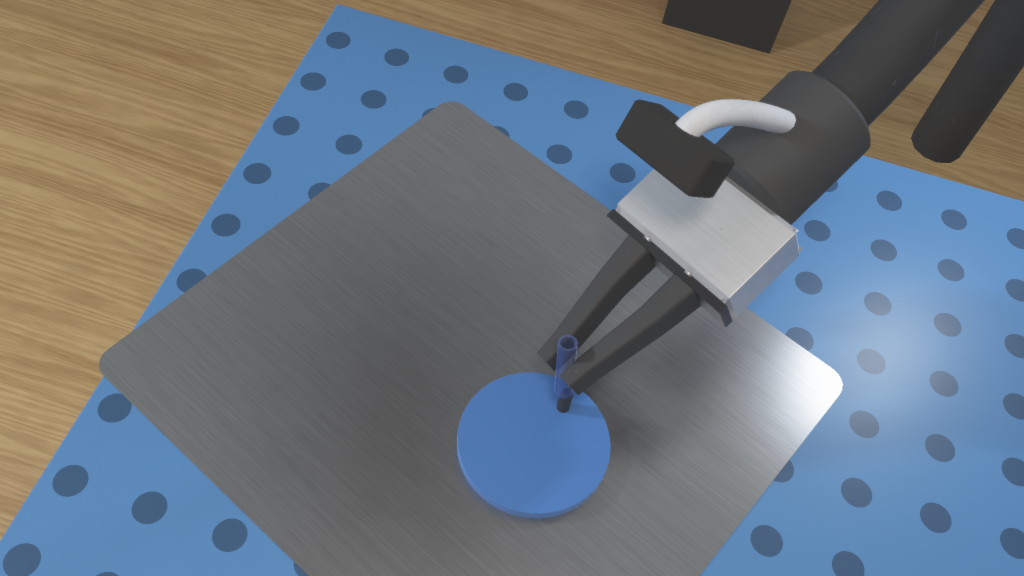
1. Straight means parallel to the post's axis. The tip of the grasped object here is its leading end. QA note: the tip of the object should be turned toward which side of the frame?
Left

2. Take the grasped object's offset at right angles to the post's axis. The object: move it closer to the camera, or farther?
Farther

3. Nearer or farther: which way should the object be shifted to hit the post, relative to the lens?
Farther

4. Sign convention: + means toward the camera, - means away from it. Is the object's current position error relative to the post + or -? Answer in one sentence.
The error is +.

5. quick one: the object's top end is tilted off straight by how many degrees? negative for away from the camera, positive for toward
-5°

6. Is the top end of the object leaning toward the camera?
No

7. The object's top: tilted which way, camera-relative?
Away from the camera.

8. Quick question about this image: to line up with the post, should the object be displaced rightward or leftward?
It should be displaced rightward.

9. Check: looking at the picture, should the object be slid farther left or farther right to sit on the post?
Farther right

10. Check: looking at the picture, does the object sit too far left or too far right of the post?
Too far left
